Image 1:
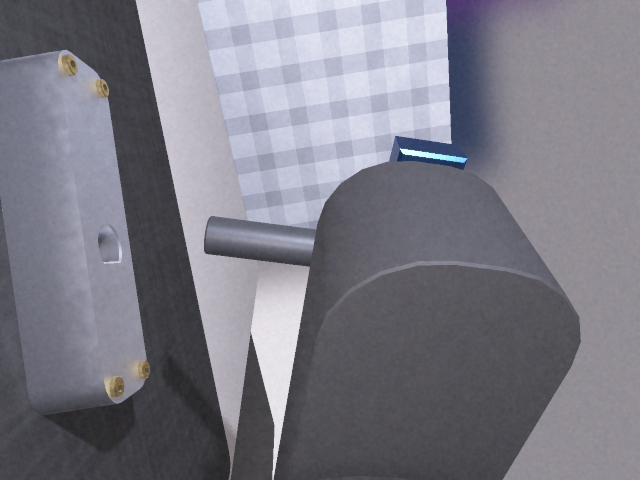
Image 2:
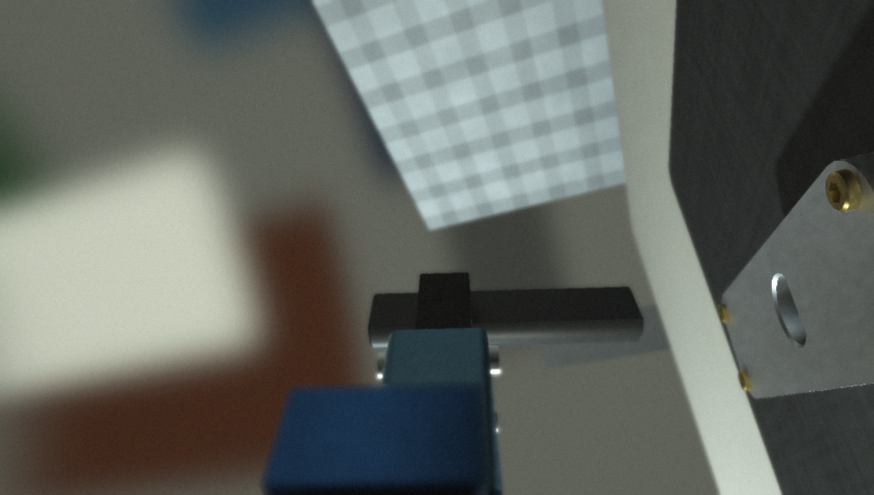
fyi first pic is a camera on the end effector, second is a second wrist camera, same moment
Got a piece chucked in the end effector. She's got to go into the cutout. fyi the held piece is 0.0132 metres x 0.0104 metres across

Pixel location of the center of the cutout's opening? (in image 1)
[110, 247]

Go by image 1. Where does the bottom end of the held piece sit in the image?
[207, 235]

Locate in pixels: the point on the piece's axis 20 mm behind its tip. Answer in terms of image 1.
[267, 242]

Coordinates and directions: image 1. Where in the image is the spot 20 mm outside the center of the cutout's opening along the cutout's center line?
[171, 237]

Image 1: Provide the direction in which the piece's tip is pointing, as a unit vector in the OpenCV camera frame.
[-0.99, -0.13, -0.08]

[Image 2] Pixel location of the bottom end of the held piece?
[634, 313]

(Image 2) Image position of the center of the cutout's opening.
[788, 310]

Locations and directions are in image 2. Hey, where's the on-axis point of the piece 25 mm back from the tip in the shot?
[526, 316]

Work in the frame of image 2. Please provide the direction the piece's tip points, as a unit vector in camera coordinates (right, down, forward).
[1.00, -0.03, -0.03]

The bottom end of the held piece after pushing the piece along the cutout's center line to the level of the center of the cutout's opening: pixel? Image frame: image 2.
[781, 287]

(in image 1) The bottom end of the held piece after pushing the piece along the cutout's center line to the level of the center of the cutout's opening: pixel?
[117, 249]

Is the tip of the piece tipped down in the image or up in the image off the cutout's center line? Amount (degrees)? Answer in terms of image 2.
8° down

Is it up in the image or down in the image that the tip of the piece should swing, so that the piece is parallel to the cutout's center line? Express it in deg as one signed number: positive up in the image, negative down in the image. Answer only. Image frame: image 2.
8

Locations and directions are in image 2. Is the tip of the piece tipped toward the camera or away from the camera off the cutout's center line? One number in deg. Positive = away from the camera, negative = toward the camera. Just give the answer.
15

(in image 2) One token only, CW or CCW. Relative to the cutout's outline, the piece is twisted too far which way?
CCW

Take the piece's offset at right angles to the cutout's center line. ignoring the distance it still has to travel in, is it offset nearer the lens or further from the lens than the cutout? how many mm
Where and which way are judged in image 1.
further from the lens, 5 mm

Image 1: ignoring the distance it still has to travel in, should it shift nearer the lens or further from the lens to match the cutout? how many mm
nearer the lens, 5 mm
